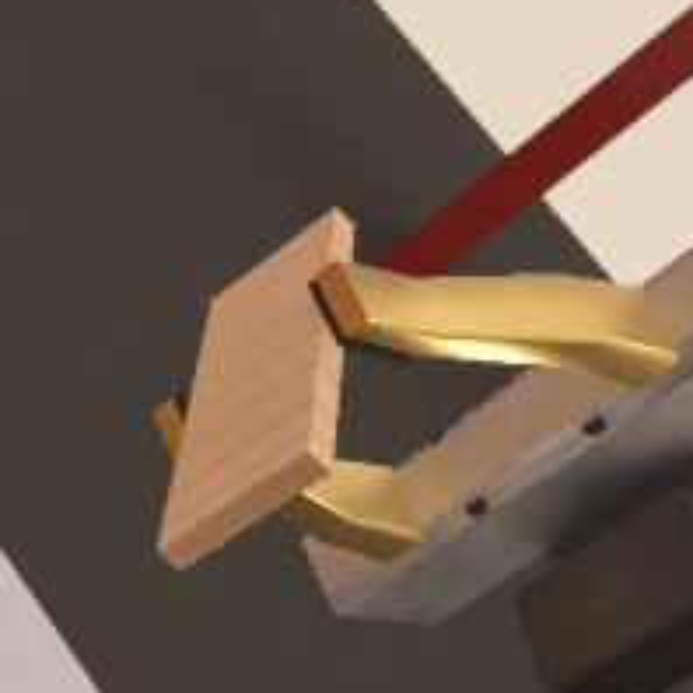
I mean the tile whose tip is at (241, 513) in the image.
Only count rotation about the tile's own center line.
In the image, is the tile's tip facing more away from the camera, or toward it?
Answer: Toward

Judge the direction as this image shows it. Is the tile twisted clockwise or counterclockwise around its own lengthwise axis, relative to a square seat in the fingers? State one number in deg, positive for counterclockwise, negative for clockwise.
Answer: -4
